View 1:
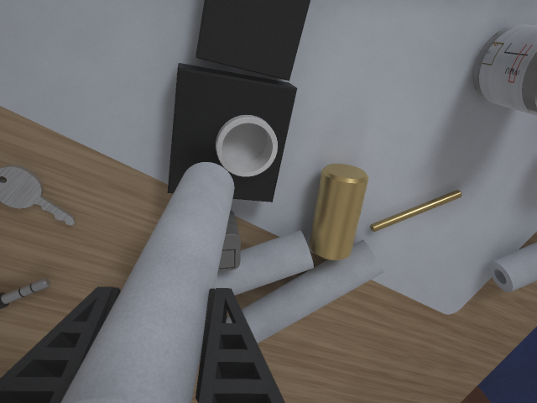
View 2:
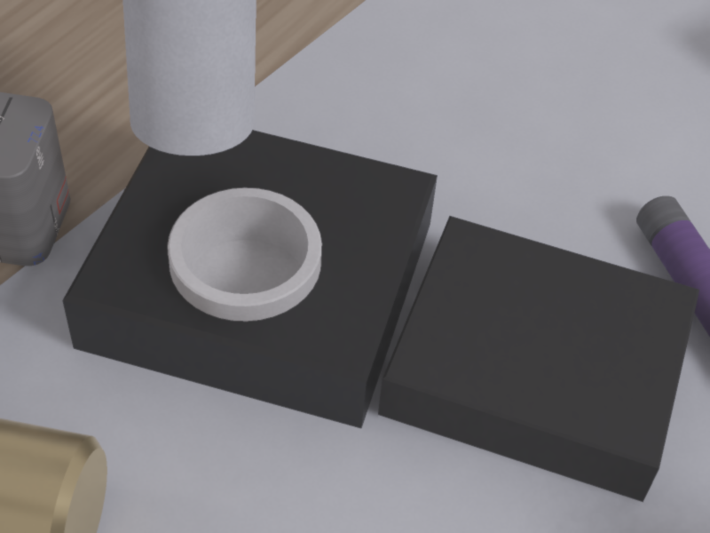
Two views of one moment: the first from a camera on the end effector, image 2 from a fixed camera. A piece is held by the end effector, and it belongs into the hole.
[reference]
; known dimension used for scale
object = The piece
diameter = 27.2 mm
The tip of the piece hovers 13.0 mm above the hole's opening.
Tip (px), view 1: (208, 186)
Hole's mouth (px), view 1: (247, 148)
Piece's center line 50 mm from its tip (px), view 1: (188, 239)
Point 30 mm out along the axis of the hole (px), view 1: (257, 168)
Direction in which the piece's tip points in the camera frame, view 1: [0.00, -0.46, 0.89]
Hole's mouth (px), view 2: (245, 243)
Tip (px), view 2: (192, 120)
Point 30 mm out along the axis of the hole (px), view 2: (241, 146)
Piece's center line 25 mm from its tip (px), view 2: (190, 18)
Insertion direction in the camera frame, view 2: [-0.05, 0.62, 0.78]
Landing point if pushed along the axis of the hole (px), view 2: (195, 160)
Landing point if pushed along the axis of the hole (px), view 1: (206, 177)

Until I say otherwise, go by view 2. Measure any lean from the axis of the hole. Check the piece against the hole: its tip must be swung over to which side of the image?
Right

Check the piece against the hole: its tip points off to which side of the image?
Left

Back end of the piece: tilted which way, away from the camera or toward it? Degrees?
Away from the camera, 11°

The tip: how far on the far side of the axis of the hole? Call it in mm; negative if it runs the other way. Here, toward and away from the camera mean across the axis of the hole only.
25

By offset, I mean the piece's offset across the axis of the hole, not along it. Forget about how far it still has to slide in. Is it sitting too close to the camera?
No
